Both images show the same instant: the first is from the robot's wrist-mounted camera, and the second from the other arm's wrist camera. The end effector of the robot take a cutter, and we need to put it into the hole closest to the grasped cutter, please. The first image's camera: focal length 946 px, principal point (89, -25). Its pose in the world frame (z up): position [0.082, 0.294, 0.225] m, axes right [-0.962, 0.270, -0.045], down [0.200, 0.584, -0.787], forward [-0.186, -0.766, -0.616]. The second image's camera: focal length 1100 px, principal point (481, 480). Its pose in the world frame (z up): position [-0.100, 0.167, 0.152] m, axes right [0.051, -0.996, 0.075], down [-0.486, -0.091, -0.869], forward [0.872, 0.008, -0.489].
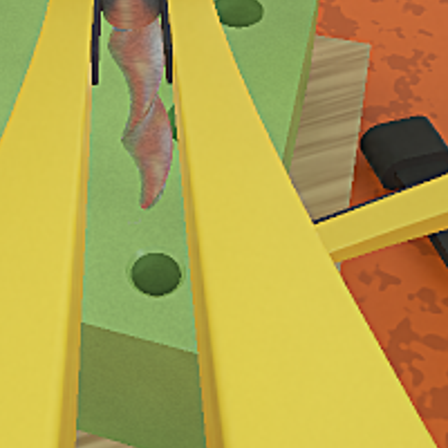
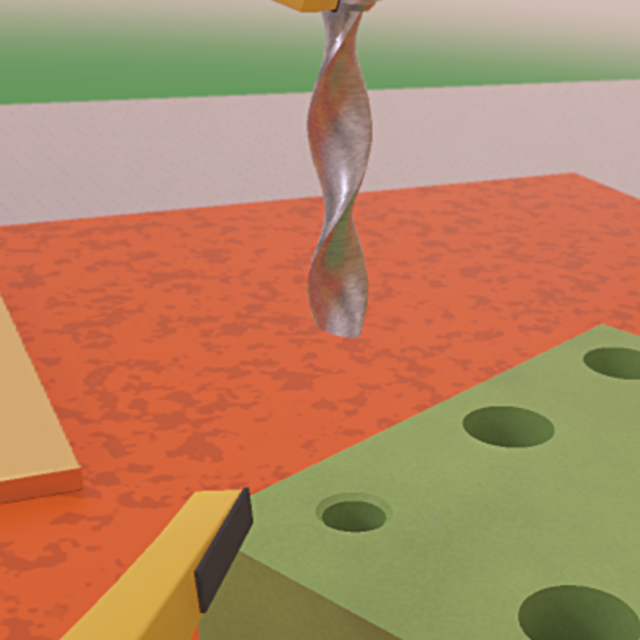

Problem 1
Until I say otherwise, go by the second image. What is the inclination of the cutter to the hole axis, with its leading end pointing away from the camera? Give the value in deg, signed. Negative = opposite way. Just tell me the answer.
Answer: -4
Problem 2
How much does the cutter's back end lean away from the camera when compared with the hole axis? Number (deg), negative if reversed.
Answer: +4
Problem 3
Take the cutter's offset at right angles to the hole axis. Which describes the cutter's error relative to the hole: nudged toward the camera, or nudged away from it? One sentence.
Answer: It's nudged away from the camera.
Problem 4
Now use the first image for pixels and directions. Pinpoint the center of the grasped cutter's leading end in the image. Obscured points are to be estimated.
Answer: (152, 190)
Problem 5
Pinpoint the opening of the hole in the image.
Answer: (156, 270)
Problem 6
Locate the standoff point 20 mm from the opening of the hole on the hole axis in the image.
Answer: (155, 207)
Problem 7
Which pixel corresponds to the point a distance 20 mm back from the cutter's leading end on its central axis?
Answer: (144, 114)
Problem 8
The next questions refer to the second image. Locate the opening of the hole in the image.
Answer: (354, 511)
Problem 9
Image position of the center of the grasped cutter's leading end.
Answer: (337, 329)
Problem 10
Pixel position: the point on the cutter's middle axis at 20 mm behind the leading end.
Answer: (339, 188)
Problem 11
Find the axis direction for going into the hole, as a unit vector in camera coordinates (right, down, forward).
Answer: [-0.07, 0.87, 0.49]
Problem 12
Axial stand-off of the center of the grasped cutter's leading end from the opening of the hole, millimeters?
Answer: 29.3 mm
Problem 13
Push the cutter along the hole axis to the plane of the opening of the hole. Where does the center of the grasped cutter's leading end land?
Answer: (335, 504)
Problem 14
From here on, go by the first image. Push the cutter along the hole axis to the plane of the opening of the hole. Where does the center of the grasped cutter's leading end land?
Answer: (153, 286)
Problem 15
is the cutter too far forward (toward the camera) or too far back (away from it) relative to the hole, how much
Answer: too far forward, 3.6 mm
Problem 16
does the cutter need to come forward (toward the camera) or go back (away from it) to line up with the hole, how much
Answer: back, 3.6 mm
